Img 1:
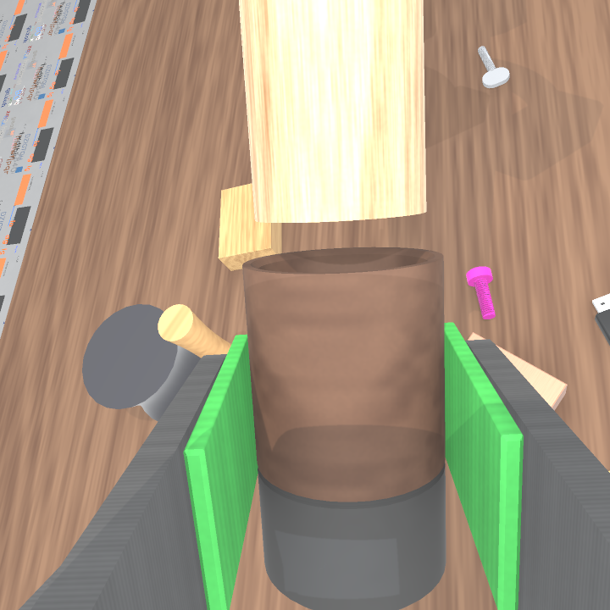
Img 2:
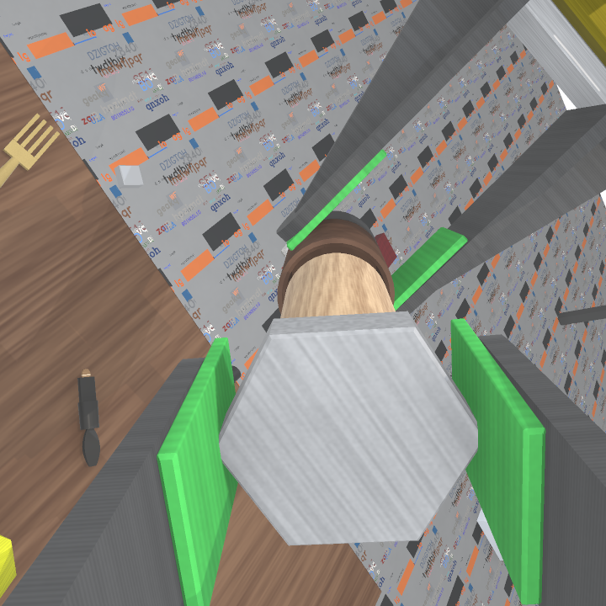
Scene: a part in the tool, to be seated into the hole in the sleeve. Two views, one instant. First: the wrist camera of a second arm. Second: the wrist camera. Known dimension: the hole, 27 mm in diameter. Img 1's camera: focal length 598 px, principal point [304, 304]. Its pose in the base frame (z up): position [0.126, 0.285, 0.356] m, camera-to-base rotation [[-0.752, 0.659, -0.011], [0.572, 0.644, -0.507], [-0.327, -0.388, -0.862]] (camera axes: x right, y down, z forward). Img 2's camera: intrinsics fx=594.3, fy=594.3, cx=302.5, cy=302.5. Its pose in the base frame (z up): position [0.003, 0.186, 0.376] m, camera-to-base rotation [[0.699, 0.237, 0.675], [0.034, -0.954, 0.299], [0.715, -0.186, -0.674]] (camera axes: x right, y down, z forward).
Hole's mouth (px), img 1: [341, 258]
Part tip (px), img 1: [339, 215]
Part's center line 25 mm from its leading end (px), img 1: [332, 45]
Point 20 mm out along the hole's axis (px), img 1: [336, 127]
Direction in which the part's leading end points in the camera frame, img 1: [0.06, 0.98, 0.20]
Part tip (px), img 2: [336, 303]
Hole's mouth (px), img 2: [335, 296]
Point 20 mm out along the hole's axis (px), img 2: [337, 319]
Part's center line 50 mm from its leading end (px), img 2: [343, 385]
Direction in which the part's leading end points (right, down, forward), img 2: [0.03, -0.29, 0.96]
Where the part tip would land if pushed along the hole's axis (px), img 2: [335, 296]
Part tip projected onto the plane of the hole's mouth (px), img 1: [341, 258]
